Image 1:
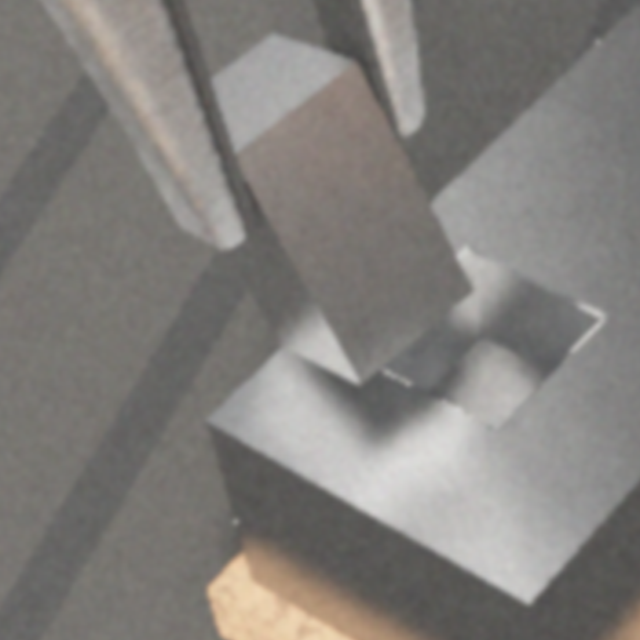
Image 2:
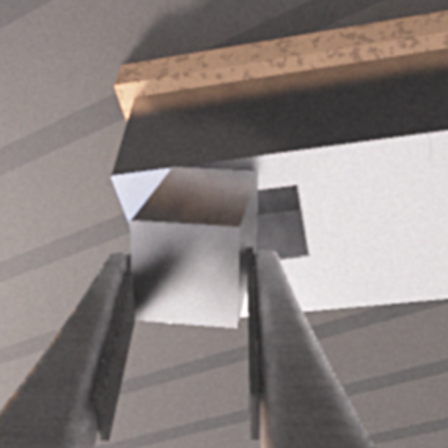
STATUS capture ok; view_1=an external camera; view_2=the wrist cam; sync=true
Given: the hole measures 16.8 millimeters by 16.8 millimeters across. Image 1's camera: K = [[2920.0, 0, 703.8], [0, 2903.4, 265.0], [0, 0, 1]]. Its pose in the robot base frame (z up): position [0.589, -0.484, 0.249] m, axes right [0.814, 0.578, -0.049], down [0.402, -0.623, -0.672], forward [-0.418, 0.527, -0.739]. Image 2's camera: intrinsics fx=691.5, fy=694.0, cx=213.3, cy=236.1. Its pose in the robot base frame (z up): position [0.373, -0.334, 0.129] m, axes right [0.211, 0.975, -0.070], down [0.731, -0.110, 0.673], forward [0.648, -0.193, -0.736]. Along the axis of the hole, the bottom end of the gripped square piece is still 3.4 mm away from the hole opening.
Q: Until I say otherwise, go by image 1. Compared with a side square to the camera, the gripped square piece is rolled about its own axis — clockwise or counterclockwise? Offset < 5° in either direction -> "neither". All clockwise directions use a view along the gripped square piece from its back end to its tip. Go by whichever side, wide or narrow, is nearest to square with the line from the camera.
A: counterclockwise

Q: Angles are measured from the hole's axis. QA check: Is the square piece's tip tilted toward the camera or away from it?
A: The tip is tilted 16° toward the camera.

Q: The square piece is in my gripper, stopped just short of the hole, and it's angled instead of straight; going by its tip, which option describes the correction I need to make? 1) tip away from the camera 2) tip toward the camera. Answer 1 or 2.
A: 1

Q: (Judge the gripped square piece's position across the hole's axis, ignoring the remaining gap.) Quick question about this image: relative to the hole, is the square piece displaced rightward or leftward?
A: It's displaced leftward.

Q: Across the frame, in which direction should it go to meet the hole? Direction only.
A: right

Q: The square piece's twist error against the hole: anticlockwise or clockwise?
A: The twist error is clockwise.

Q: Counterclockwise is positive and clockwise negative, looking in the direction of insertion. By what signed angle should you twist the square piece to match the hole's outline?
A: +10°

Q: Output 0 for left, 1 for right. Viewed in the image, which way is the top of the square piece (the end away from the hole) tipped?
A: 0

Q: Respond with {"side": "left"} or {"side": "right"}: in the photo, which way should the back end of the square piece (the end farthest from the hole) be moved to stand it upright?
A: {"side": "right"}
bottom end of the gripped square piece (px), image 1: (376, 318)
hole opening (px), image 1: (482, 335)
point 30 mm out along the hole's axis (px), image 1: (447, 119)
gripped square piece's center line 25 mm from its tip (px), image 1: (264, 113)
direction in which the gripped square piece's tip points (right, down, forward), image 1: [0.35, 0.77, 0.53]
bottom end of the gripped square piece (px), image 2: (214, 210)
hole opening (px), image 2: (256, 227)
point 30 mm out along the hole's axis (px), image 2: (252, 361)
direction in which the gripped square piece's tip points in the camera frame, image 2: [0.15, -0.35, 0.92]
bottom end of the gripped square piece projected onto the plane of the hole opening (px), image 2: (215, 198)
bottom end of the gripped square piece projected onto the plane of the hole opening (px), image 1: (381, 340)

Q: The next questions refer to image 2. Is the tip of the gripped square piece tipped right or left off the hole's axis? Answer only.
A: right

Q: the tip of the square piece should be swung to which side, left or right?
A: left
